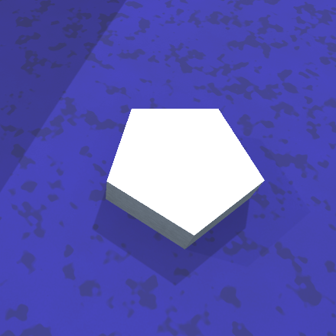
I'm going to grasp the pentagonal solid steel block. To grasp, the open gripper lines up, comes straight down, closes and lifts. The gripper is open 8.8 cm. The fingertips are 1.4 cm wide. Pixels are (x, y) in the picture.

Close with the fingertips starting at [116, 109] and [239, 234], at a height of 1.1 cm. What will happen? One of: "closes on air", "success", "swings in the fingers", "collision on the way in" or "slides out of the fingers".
success
